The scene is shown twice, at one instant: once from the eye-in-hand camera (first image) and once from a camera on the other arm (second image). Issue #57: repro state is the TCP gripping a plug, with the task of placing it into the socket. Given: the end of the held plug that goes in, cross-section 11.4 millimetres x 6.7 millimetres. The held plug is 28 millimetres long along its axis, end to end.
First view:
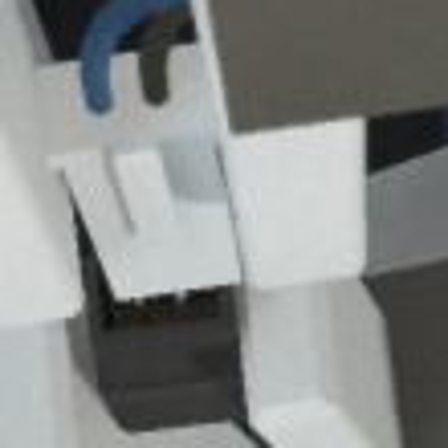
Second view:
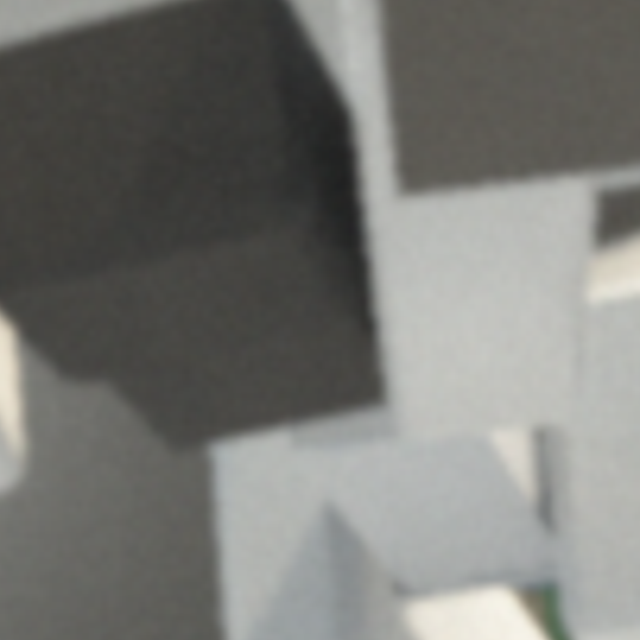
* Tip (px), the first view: x=175, y=258
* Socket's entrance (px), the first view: x=157, y=291
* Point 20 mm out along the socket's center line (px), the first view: x=125, y=197
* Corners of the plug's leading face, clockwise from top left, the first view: x=109, y=233, x=232, y=215, x=242, y=283, x=117, y=301
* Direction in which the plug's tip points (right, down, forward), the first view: [0.02, 0.19, 0.98]
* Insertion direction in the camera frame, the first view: [0.02, 0.19, 0.98]
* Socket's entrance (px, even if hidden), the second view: x=281, y=346
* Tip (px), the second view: x=380, y=383
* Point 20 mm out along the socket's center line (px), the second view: x=380, y=478
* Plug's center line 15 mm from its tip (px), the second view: x=443, y=475
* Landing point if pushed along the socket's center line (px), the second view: x=328, y=307
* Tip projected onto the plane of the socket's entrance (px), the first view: x=188, y=303
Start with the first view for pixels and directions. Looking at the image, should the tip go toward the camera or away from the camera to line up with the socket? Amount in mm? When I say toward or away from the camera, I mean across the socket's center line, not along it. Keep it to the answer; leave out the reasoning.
2.2 mm away
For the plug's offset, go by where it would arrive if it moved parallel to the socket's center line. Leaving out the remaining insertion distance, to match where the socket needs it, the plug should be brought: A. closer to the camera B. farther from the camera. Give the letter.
B
